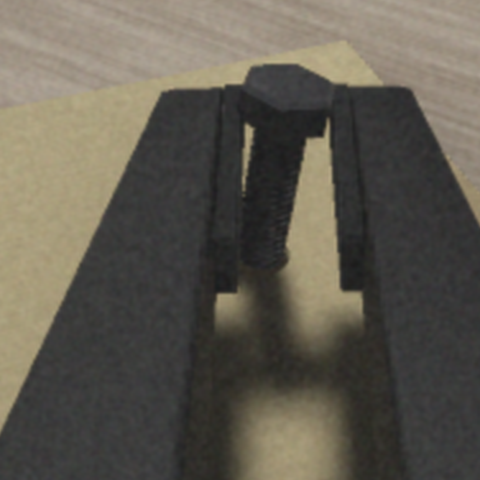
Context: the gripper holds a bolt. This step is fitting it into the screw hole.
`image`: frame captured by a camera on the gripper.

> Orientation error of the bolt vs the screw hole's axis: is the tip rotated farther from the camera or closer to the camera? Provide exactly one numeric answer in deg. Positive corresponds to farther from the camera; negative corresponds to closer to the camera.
-4

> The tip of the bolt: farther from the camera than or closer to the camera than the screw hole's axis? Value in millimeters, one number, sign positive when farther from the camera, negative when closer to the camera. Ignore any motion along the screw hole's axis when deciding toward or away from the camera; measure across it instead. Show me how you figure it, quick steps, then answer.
Tip at [258, 254], screw hole at [259, 255]
Gap along the axis ≈ 0.7 mm
Pushed straight in, it lands at [258, 259]
Its miss has a component of 3.5 px closer to the camera
Scale that way ≈ 5.81 px/mm
Offset = 3.5 / 5.81 = 0.6 mm
So: -0.6

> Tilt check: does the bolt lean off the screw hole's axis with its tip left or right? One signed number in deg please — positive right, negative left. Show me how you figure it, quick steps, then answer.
Tip at [258, 254]
20 mm back along its center line: [286, 102]
If it were straight, that would be at [253, 108]
The difference has a component of 33.6 px right
At about 9.6 px/mm, that's 33.6 / 9.6 = 3.5 mm
Its top leans asin(3.5 / 20) = 10° that way, so its tip points left
So: -10
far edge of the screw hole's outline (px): [258, 238]
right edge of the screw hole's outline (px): [286, 254]
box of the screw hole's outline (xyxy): [232, 238, 286, 274]
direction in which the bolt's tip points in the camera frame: [-0.17, 0.87, 0.47]
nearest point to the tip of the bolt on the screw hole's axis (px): [259, 251]
